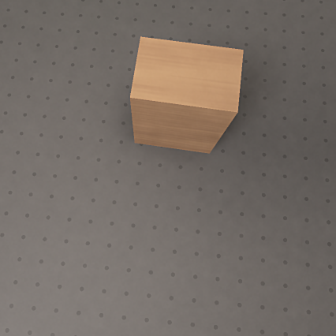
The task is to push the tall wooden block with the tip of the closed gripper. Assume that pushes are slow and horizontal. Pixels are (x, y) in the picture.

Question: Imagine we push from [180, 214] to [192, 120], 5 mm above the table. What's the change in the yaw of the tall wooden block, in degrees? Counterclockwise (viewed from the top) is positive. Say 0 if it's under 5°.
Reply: 36
